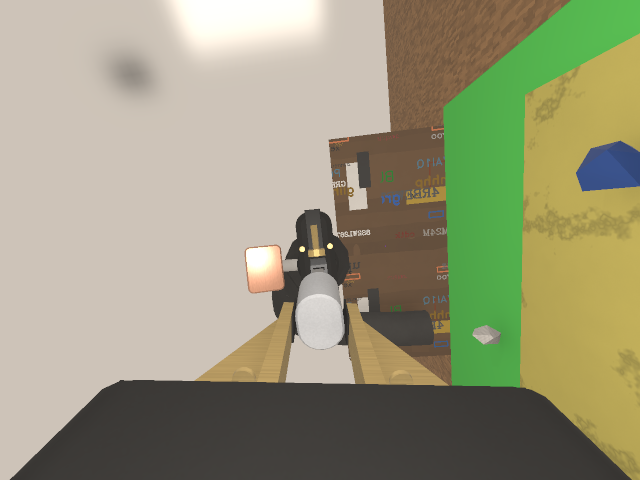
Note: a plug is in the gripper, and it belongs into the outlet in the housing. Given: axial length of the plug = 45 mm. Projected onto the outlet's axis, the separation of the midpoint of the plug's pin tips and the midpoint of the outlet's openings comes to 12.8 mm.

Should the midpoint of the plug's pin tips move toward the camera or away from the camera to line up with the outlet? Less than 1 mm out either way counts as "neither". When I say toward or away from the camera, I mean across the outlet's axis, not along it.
Away

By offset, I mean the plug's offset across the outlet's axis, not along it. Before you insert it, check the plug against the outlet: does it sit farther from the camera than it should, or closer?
Closer

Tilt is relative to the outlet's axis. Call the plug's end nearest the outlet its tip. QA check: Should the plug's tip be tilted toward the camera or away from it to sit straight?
The tip should be tilted 5° away from the camera.

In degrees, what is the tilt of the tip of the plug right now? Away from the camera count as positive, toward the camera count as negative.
-5°
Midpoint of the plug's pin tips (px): (319,280)

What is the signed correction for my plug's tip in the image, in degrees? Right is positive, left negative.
-2°

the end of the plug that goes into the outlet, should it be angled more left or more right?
left
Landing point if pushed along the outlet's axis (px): (318,274)
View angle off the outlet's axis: 16°
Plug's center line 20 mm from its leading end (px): (319,296)

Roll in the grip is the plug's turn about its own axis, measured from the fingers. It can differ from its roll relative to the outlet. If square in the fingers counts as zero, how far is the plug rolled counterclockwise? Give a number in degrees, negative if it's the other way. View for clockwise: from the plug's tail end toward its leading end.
8
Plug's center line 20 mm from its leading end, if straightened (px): (320,292)
